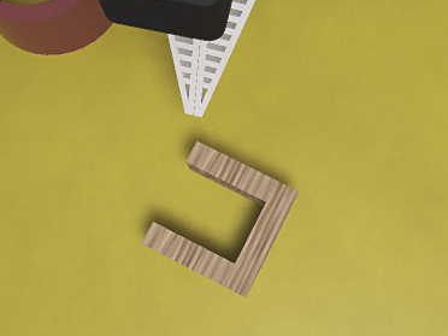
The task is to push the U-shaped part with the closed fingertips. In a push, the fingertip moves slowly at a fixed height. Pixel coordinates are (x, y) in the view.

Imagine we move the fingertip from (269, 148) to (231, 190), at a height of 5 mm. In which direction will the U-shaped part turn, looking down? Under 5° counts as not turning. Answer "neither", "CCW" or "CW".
CCW
